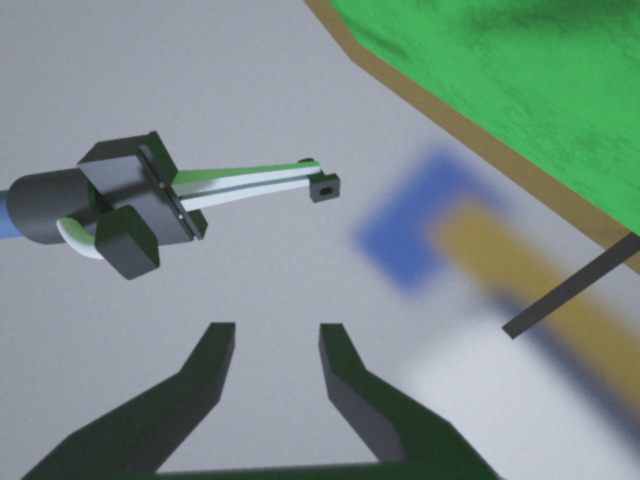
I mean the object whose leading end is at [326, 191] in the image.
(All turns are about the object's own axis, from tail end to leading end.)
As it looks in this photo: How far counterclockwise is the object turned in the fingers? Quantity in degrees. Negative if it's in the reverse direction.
-7
